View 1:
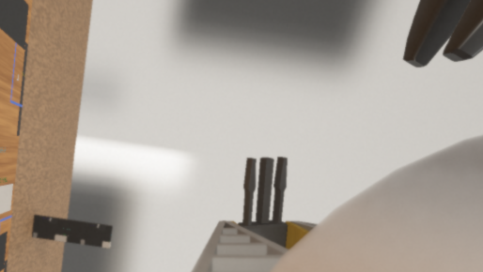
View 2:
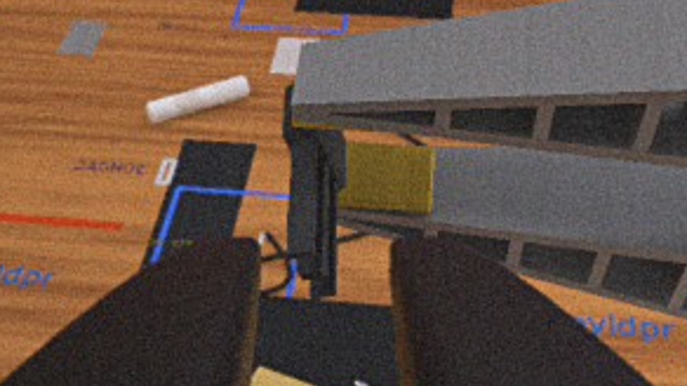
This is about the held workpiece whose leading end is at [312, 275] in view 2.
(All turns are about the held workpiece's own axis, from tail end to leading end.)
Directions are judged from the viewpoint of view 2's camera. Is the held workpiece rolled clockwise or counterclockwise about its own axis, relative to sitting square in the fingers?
counterclockwise

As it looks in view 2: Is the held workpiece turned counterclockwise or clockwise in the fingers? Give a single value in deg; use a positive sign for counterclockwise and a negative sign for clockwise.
+15

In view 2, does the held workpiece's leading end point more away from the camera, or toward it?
toward
